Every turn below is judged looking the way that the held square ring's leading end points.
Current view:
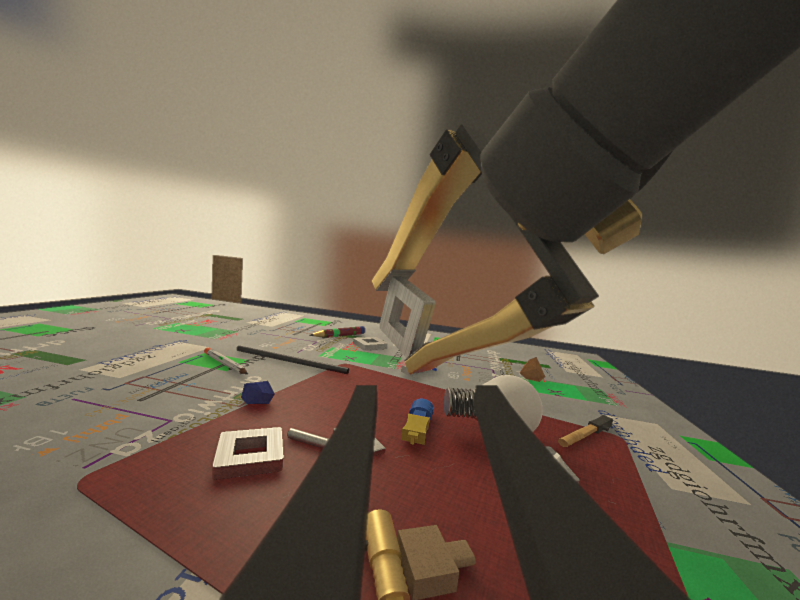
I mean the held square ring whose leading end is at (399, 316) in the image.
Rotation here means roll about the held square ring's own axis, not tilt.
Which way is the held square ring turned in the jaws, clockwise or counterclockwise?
clockwise
